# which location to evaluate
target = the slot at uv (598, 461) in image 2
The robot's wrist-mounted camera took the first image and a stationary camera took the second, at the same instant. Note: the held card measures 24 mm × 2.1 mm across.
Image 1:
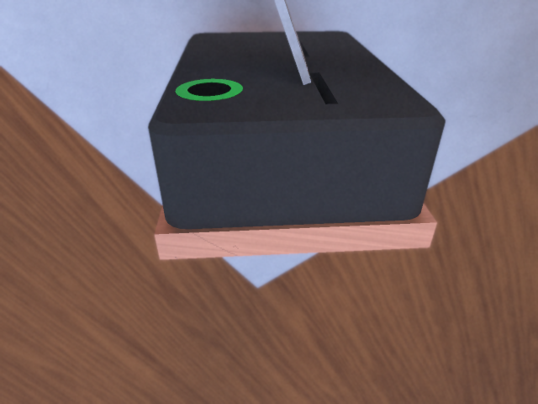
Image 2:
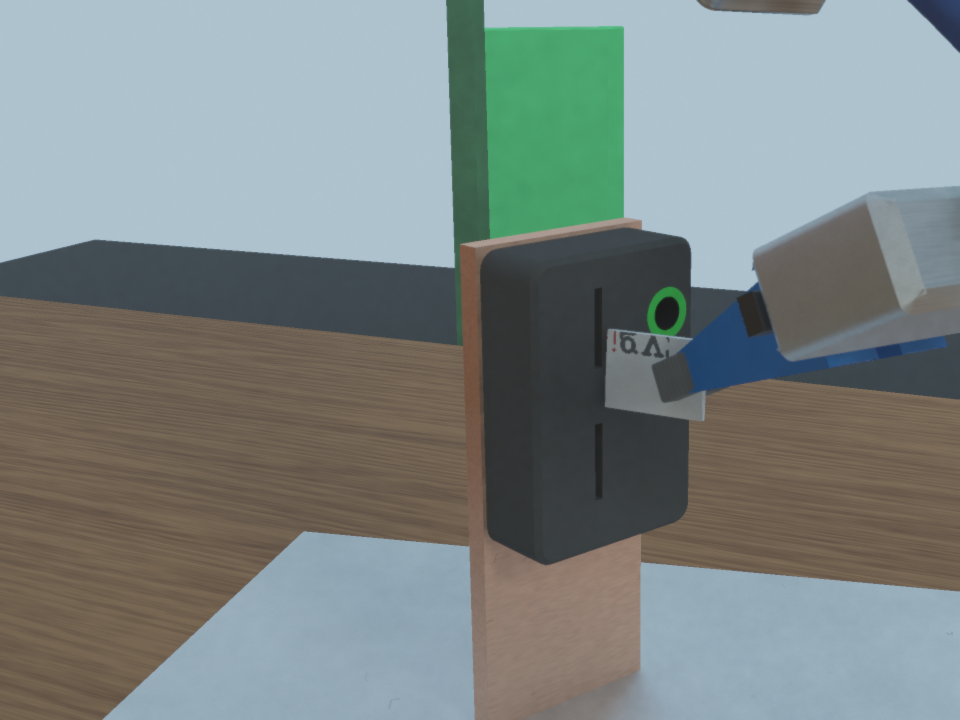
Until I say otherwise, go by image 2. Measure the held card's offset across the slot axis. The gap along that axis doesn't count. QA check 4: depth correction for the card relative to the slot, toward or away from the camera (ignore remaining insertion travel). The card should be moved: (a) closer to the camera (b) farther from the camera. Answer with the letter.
b

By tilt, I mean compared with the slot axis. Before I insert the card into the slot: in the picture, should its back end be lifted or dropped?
Dropped

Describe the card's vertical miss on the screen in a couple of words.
Too far up

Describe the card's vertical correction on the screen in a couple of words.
Move it down

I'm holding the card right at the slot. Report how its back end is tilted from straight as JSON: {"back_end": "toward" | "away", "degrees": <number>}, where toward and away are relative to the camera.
{"back_end": "away", "degrees": 19.6}

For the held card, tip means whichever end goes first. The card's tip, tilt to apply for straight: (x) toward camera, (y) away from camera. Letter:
y

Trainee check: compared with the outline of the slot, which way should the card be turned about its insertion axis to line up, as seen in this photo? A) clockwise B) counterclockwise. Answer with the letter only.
B
